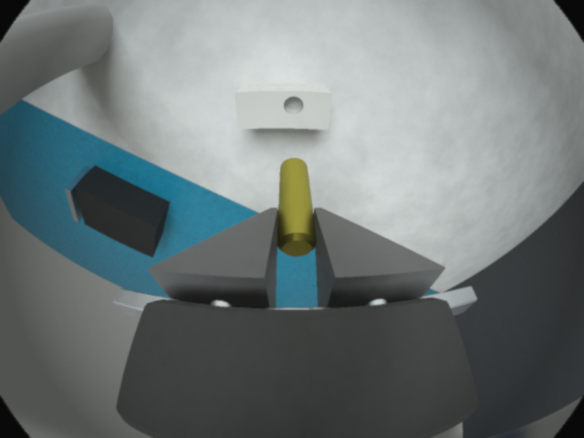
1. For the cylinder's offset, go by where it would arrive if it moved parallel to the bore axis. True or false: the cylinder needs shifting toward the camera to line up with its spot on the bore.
True

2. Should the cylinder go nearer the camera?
Yes
